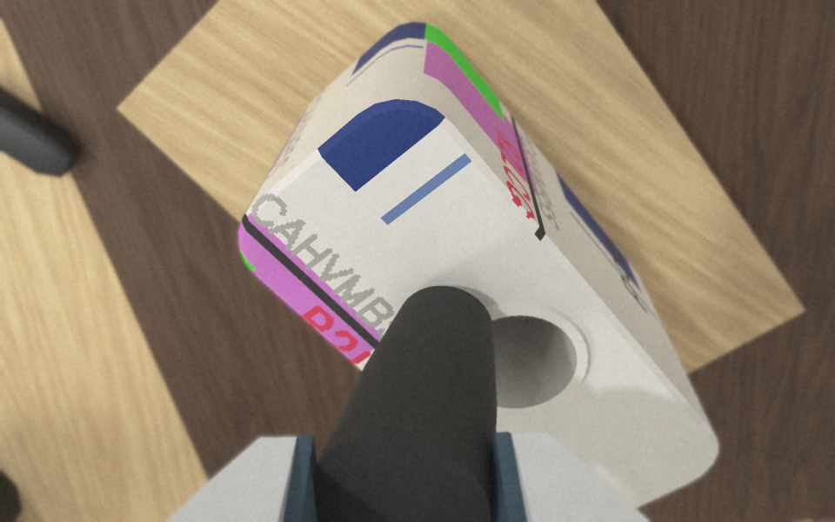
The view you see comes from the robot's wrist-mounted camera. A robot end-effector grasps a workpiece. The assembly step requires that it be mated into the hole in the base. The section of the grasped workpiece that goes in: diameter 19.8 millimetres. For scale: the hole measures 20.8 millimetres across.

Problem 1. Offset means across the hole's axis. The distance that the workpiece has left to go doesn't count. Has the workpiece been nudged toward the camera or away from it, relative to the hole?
Toward it
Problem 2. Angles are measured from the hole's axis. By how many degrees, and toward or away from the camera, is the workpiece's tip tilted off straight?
5 degrees, away from the camera.
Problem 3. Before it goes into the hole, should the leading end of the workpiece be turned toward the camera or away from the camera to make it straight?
toward
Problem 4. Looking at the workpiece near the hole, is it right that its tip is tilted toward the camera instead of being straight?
No
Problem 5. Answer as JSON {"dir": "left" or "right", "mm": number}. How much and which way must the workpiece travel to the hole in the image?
{"dir": "right", "mm": 11.7}
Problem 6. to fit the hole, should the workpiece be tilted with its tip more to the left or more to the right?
left
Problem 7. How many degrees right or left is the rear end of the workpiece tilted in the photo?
7° left.
